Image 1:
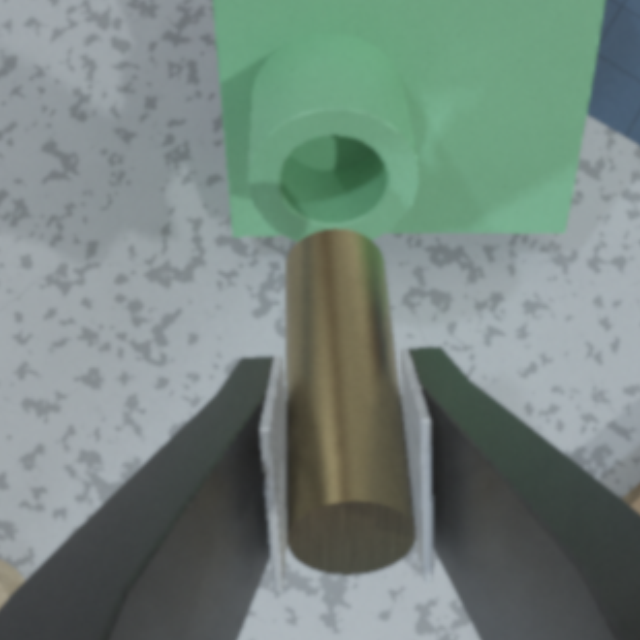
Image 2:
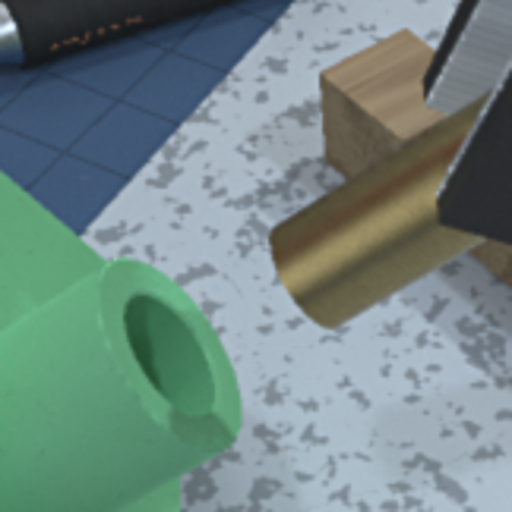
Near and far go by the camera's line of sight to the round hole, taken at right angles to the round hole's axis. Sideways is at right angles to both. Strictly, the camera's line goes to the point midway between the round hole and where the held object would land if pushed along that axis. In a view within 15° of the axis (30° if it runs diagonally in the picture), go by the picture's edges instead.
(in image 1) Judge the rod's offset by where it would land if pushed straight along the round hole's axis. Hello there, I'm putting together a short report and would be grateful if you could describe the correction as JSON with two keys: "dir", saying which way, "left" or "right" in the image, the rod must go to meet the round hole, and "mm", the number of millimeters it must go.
{"dir": "right", "mm": 1}

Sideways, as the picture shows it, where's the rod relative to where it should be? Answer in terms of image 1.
Too far left
